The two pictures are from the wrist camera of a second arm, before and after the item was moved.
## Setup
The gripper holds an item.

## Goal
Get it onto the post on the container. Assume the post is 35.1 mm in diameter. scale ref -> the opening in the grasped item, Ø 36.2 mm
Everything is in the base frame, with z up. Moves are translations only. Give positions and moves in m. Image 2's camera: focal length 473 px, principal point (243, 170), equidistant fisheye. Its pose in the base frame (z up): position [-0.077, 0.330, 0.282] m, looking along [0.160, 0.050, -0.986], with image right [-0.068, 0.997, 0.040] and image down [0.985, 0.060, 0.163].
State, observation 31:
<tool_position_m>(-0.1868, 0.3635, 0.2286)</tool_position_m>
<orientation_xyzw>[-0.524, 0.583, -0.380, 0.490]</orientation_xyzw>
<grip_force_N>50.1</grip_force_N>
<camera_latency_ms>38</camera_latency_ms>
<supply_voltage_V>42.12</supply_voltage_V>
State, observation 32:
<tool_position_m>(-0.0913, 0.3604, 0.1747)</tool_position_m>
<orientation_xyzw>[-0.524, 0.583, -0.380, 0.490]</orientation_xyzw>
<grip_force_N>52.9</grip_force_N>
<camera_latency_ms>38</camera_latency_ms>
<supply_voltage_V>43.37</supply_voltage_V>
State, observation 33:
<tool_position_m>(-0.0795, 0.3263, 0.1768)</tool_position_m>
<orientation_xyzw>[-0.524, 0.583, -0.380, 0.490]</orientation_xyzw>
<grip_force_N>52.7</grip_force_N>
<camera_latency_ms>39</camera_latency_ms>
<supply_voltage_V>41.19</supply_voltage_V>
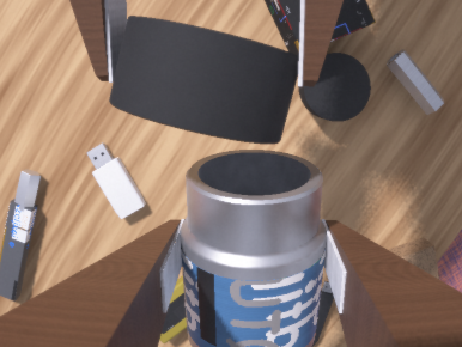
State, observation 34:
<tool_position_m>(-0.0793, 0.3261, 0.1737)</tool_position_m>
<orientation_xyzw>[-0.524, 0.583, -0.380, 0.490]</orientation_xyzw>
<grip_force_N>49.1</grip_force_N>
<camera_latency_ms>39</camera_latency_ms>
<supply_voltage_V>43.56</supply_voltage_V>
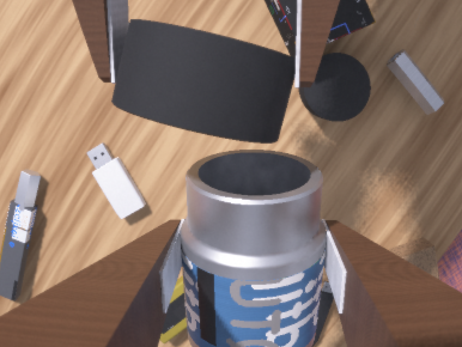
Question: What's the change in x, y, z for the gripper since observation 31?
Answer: (0.1075, -0.0374, -0.0549)
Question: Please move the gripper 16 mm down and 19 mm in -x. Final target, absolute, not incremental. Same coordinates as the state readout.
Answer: (-0.0983, 0.3261, 0.1577)
